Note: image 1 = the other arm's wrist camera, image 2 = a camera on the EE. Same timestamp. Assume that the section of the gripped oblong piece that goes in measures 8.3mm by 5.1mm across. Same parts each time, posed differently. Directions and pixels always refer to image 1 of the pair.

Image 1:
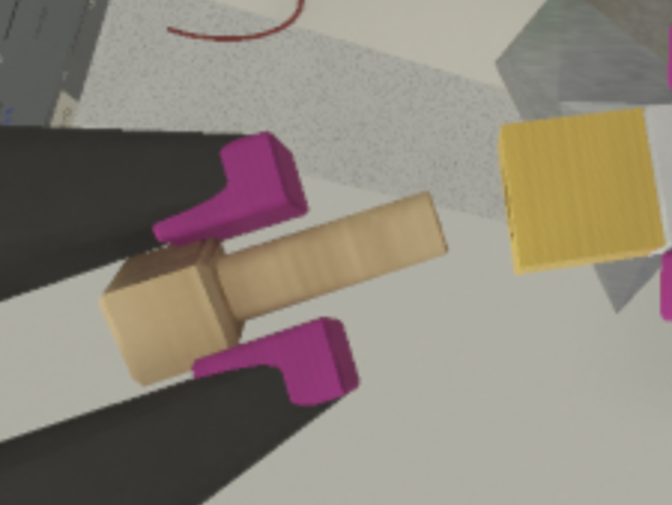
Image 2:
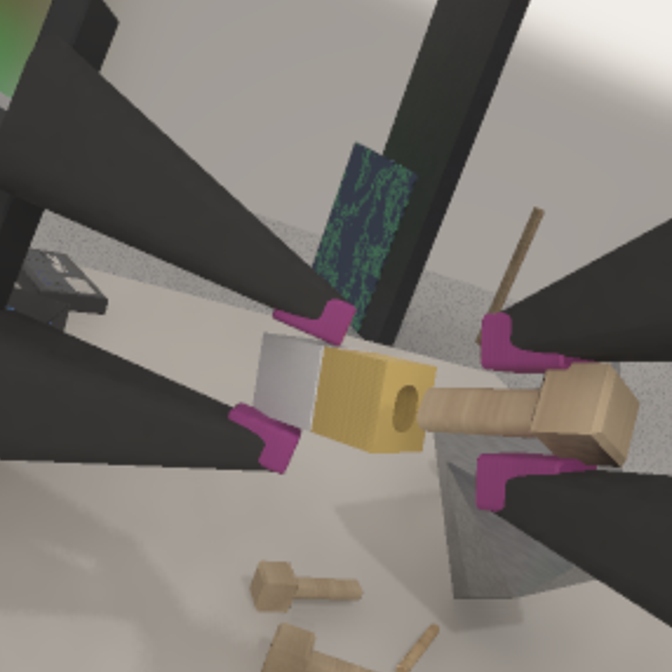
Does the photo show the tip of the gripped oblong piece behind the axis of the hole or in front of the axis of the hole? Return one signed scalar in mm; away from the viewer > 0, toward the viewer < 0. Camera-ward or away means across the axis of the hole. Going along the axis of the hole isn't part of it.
-4.0
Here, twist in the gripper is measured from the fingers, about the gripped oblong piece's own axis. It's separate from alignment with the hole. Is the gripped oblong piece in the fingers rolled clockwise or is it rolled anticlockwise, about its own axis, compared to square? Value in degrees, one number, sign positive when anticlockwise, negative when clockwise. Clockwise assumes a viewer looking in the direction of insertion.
-26
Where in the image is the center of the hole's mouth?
[507, 203]

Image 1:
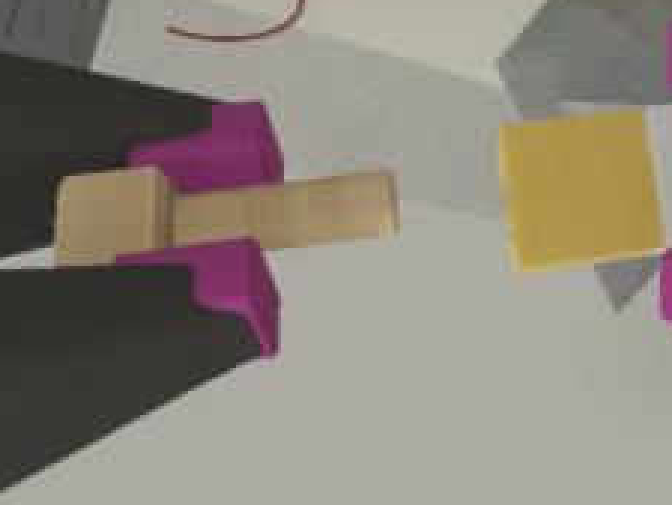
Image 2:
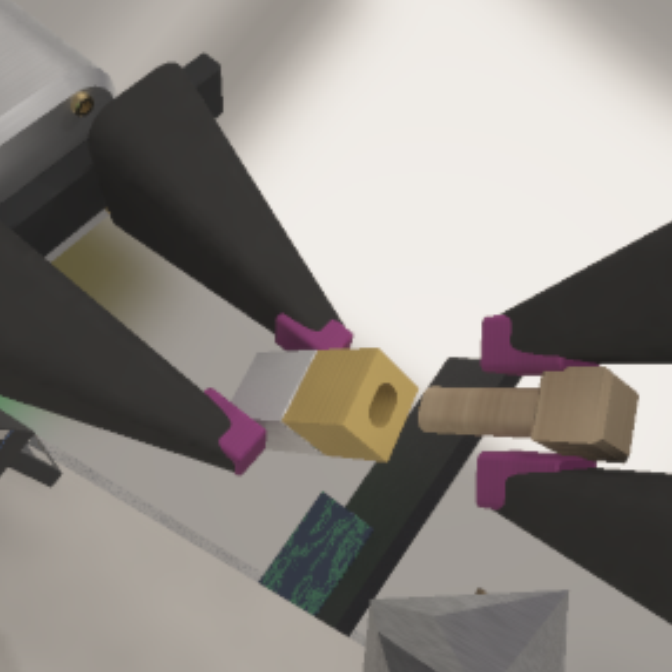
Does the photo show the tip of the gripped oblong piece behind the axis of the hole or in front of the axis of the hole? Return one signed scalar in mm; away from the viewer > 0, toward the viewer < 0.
-1.9
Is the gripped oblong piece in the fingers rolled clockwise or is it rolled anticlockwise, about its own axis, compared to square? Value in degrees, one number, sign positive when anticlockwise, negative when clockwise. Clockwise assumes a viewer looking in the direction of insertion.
-16
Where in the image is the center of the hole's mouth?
[507, 203]

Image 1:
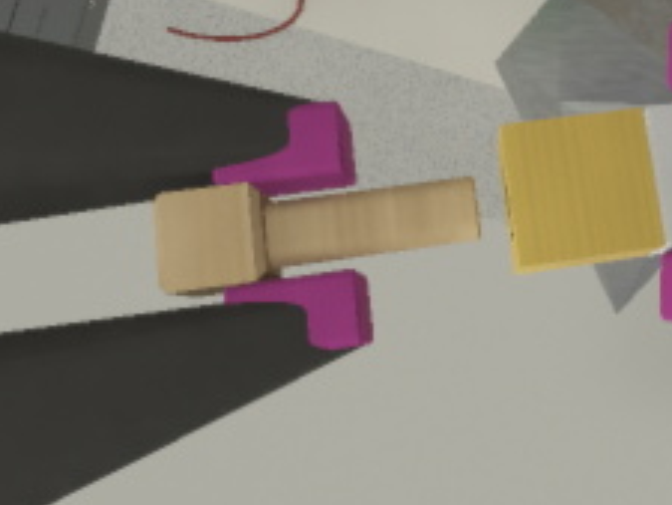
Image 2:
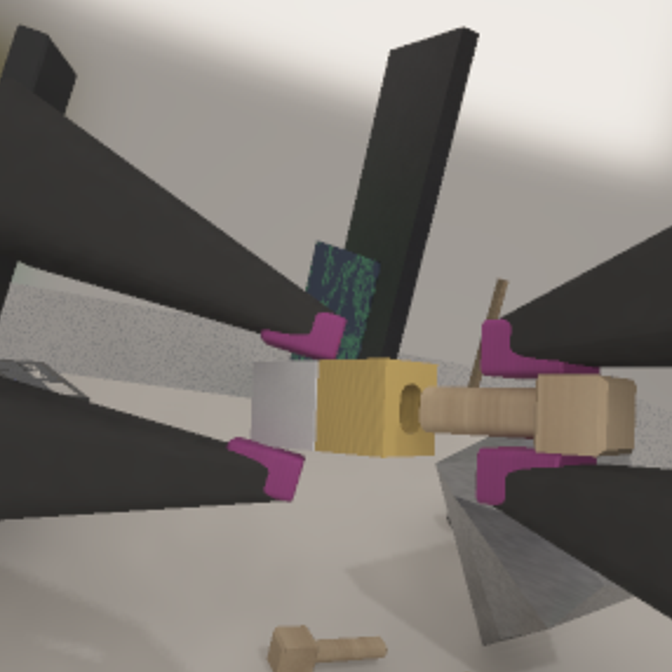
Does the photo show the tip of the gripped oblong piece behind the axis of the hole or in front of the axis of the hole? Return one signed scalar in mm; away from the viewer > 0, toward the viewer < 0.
0.0
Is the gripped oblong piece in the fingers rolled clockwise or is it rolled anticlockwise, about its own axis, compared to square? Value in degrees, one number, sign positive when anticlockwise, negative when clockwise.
0
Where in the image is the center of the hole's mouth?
[507, 203]
